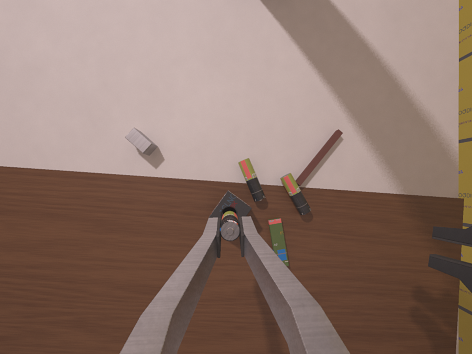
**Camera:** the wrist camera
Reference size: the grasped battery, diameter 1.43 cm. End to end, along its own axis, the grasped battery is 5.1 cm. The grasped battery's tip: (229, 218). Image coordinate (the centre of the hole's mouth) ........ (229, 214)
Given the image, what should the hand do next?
It's lined up and straight, so slide it straight in.

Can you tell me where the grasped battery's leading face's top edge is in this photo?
(229, 211)

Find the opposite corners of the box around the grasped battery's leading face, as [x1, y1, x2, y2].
[222, 211, 237, 226]

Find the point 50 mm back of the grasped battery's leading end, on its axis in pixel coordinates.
(230, 230)

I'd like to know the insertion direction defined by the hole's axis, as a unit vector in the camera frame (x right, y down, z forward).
[-0.04, 0.01, 1.00]

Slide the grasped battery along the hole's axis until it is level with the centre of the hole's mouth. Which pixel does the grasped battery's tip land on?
(229, 214)

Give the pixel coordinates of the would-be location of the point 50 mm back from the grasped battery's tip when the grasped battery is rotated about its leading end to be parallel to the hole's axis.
(230, 230)
